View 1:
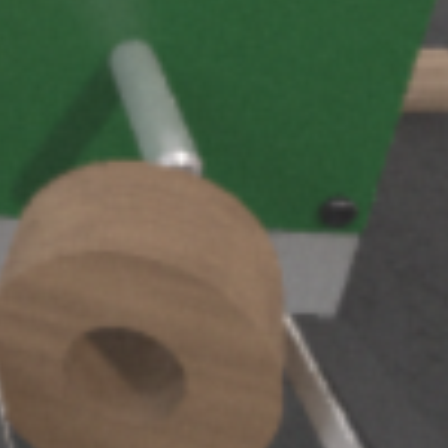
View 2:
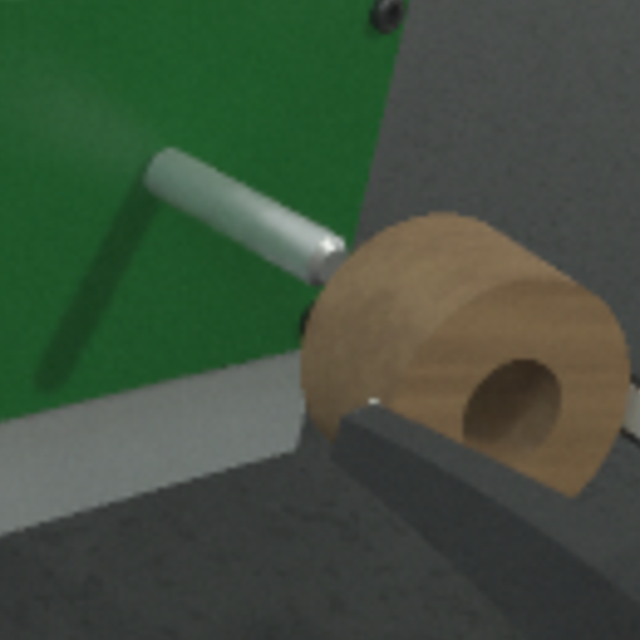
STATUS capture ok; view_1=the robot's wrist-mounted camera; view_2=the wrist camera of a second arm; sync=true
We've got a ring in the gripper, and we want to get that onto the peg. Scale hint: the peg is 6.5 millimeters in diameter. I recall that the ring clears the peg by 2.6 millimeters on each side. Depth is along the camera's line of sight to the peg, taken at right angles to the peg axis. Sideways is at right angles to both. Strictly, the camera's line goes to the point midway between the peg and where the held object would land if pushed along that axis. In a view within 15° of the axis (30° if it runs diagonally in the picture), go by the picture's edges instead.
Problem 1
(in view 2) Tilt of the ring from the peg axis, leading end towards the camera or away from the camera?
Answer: away

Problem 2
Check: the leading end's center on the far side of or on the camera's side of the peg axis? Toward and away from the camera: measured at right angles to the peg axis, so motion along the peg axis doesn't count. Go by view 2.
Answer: camera's side

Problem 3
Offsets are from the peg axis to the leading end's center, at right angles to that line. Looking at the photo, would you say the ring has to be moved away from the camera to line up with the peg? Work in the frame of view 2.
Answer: Yes
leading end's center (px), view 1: (142, 273)
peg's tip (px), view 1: (178, 177)
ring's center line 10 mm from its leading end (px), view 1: (132, 327)
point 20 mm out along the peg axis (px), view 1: (221, 285)
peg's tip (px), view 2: (332, 265)
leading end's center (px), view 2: (419, 341)
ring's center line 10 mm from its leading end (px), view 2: (469, 379)
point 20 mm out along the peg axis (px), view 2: (462, 341)
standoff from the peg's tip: 20.9 mm
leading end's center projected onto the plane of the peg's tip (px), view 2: (281, 260)
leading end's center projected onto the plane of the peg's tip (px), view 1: (107, 161)

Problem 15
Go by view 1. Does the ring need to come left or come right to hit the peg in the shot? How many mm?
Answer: Right, 7.7 mm

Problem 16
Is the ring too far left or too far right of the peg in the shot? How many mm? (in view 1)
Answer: Left, 7.7 mm
